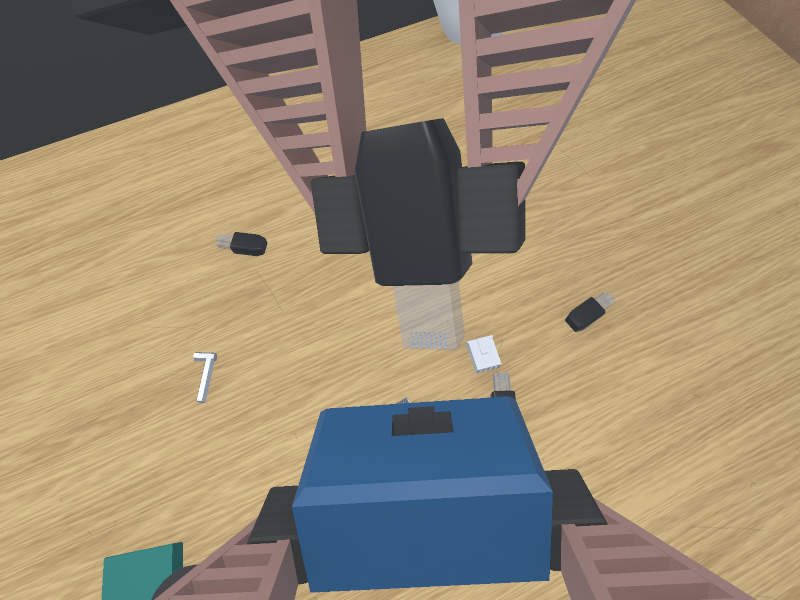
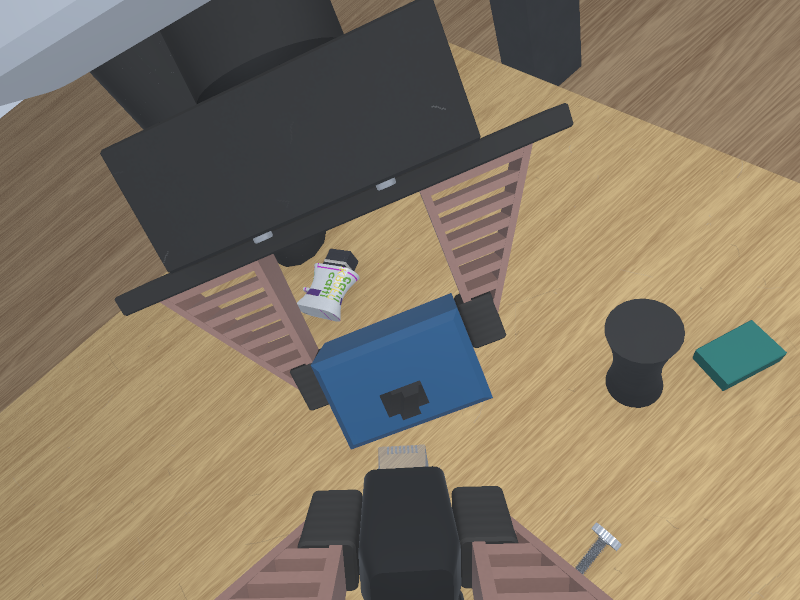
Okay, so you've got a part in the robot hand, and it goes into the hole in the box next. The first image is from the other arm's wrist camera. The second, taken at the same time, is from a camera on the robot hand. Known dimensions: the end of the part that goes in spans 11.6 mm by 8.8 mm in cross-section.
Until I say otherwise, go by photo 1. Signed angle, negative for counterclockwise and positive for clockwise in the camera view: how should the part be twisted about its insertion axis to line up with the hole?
-20°
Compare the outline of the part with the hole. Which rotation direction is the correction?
Counterclockwise
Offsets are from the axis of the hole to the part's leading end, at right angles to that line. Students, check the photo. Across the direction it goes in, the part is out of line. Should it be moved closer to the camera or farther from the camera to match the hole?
Closer
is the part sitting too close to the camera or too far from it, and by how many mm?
too far from the camera, 8.8 mm
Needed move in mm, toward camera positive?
8.8 mm
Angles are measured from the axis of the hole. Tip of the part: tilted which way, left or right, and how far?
4° to the right
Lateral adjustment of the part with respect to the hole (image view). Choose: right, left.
Left
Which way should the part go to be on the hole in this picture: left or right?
left
